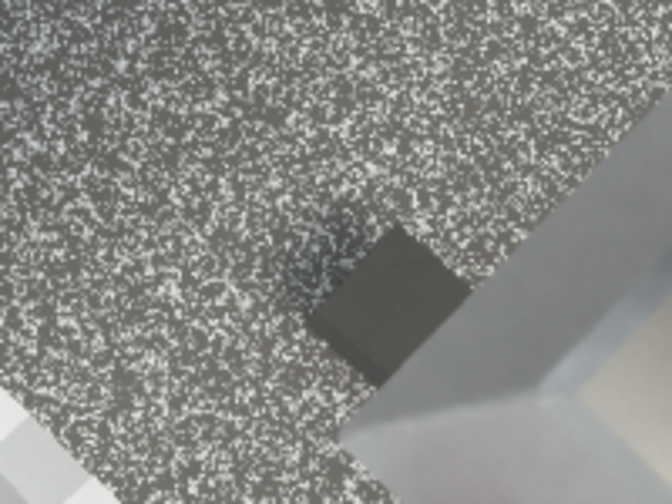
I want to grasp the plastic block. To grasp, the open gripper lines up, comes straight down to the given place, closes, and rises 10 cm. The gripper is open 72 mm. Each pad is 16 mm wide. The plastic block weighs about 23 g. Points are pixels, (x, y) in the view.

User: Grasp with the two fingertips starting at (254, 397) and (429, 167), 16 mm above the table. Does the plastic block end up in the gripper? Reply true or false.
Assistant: true
